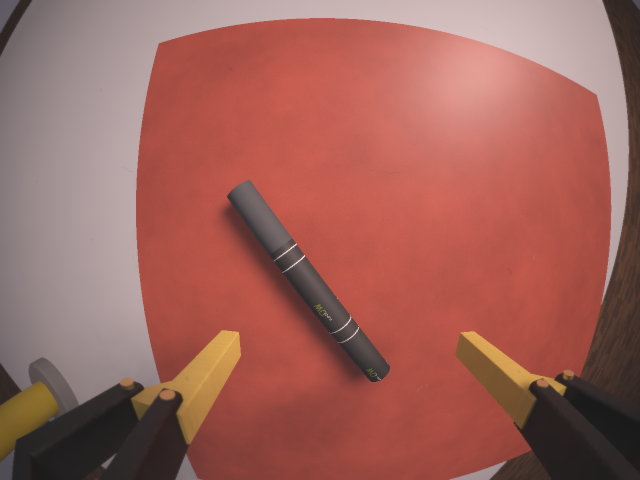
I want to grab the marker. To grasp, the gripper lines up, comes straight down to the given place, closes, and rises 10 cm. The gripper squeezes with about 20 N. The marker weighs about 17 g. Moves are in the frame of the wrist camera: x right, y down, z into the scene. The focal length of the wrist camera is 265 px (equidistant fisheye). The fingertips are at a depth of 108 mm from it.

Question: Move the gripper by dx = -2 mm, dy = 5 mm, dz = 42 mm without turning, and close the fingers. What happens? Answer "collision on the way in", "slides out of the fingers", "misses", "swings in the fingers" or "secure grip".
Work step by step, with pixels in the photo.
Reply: Open fingertips: [256, 325] and [421, 327]
Their height above the table: 6 mm
Way in: clear.
The fingers overlap it by 10 mm from their tips.
Width at the pads: 27 mm
Once gripped, the pads press on it head-on.
Weight: about 17 g
Center of mass: [312, 289], 32 mm horizontally from the middle of where it's gripped
The pads can hold that.
Answer: secure grip

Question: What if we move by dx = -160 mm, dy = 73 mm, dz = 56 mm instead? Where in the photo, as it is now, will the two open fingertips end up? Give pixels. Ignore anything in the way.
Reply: [105, 370] and [197, 398]

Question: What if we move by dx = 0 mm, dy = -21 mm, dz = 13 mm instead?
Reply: [245, 294] and [449, 297]

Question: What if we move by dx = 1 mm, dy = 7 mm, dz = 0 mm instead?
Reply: [244, 358] and [457, 357]

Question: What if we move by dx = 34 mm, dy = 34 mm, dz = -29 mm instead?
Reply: [316, 450] and [527, 415]

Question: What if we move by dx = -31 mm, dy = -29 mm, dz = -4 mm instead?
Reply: [170, 280] and [404, 291]

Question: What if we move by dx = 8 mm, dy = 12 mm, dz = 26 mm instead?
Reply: [268, 347] and [445, 346]

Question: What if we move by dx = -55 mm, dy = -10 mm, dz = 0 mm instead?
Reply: [139, 312] and [343, 333]

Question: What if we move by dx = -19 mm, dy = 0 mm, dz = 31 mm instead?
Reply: [223, 322] and [402, 328]
